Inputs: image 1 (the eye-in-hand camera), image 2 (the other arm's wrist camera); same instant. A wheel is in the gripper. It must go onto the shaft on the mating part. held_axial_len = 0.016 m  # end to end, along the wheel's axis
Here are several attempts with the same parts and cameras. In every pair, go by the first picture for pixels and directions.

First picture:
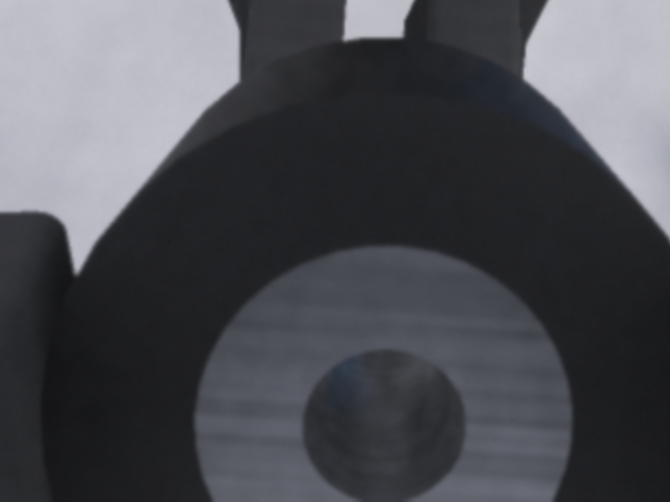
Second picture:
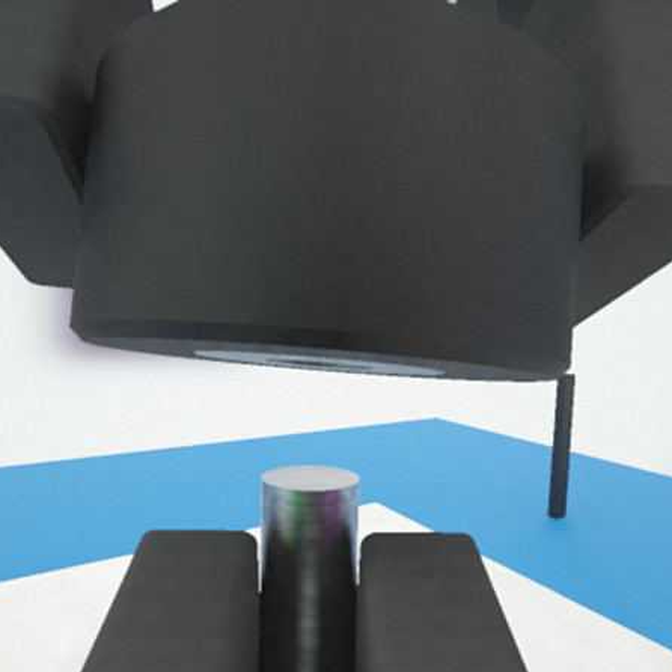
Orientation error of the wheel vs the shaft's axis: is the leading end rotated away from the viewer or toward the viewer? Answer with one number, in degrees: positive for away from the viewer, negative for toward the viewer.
-4
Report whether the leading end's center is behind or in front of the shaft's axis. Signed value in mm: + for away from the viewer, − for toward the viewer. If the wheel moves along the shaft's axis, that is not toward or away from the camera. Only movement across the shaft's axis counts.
-3.4

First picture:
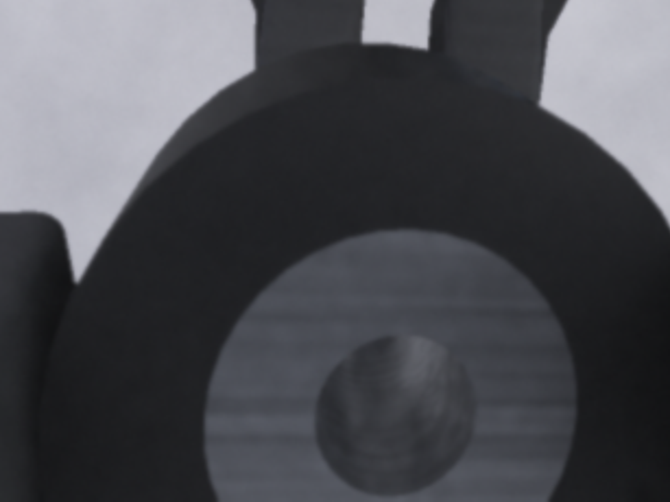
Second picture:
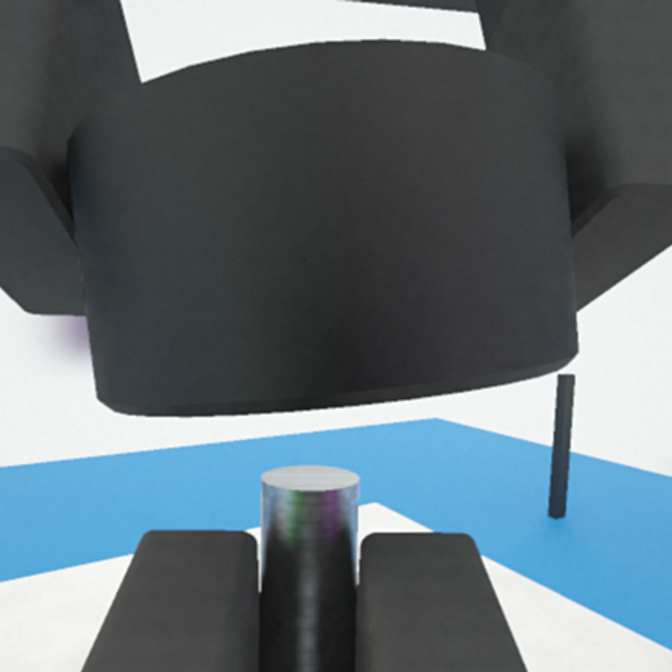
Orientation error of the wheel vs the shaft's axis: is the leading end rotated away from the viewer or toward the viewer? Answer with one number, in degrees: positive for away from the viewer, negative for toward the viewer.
0
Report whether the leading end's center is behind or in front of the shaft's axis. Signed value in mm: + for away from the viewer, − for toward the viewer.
-2.2

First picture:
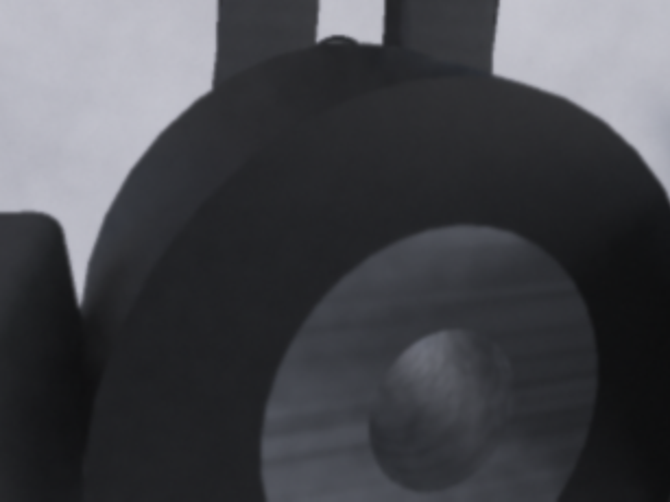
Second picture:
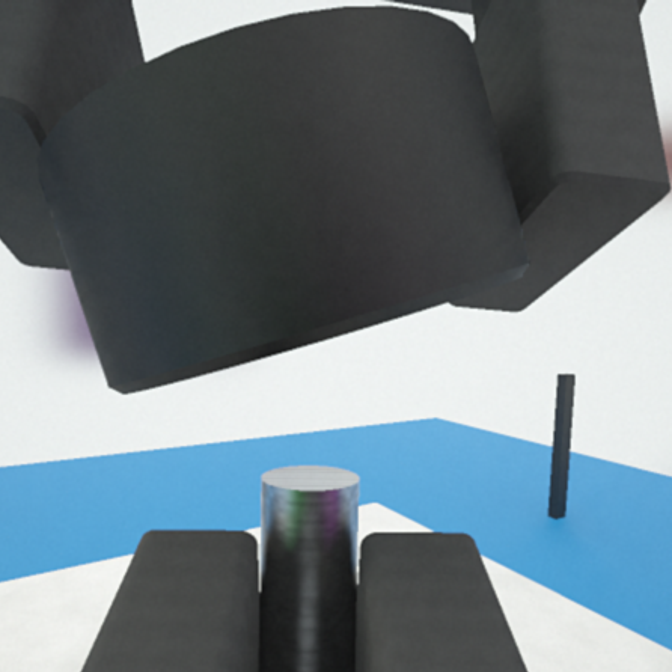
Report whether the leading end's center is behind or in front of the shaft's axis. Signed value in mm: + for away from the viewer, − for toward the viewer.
1.6

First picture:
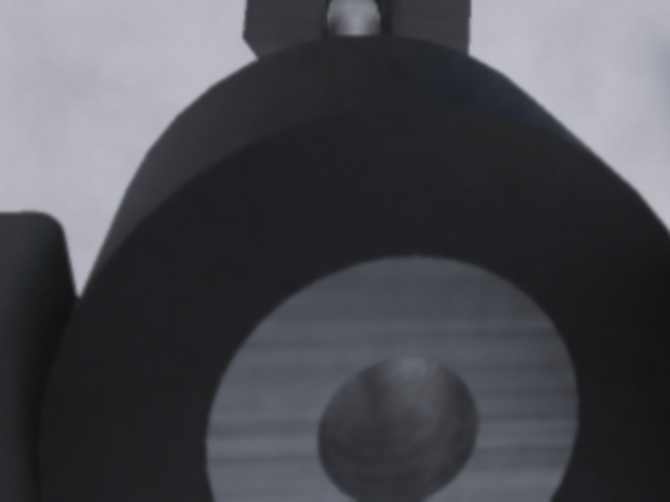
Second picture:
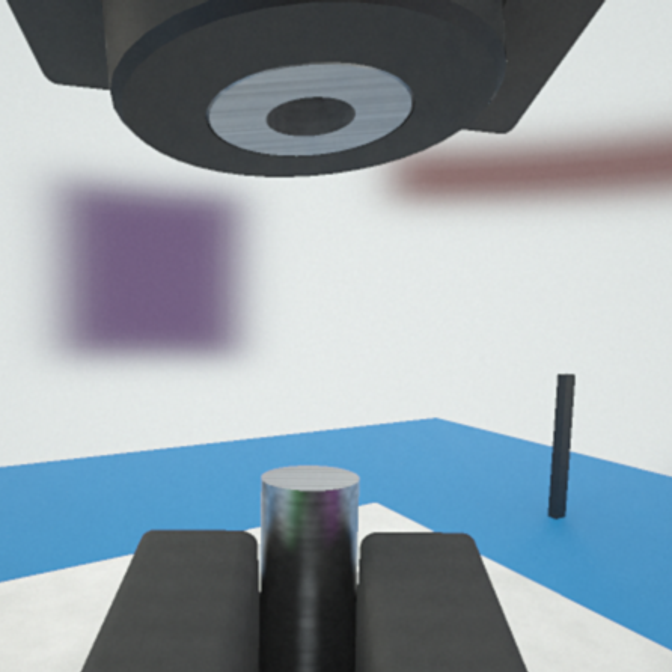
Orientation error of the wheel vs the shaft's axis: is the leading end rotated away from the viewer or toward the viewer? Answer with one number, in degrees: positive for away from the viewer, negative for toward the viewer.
-2
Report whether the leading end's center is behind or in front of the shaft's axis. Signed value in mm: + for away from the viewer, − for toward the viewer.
6.7

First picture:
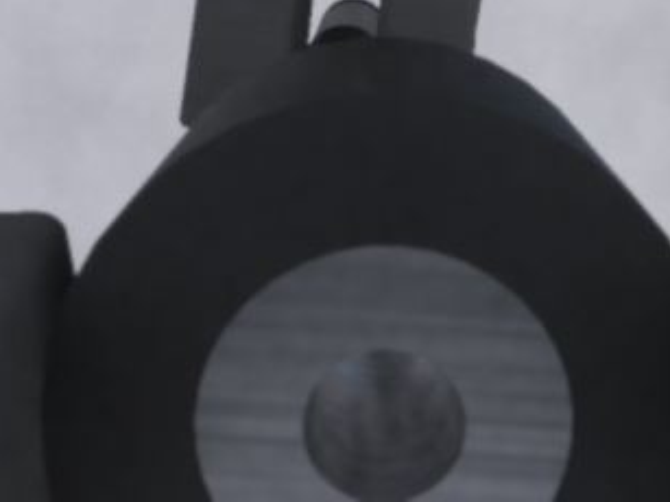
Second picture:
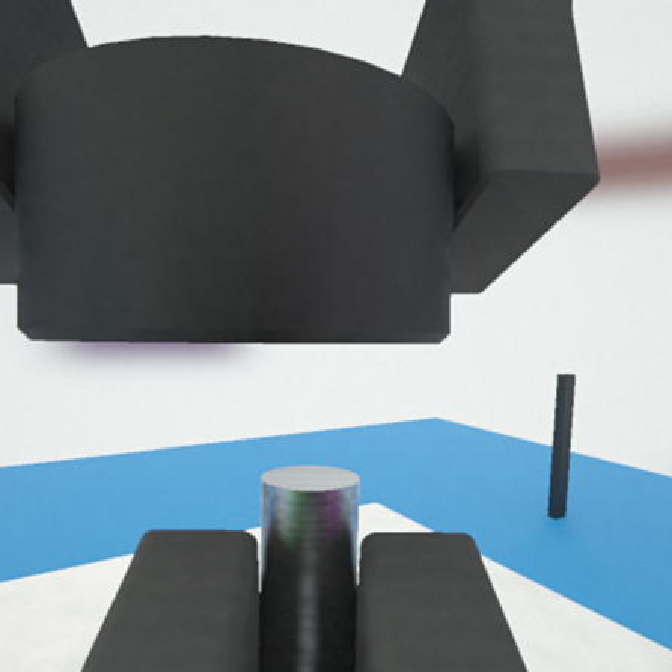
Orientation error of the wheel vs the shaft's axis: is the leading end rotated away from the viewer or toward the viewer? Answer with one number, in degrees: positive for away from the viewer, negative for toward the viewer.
0
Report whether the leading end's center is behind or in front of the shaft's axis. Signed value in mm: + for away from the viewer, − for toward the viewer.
2.8

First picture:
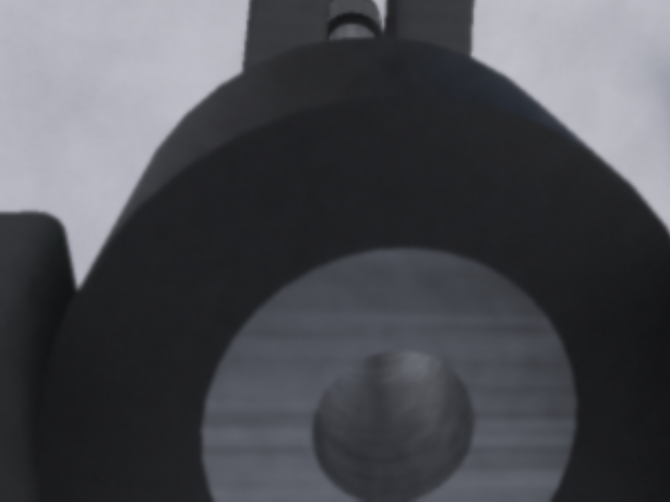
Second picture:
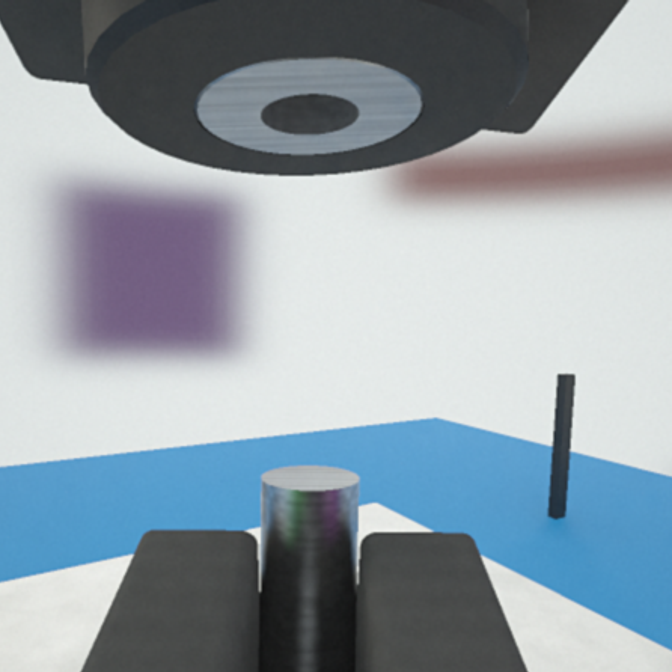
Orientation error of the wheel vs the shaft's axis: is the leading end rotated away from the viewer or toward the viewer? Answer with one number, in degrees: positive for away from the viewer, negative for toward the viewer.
-1
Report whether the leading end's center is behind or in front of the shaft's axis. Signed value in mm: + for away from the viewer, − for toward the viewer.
2.2
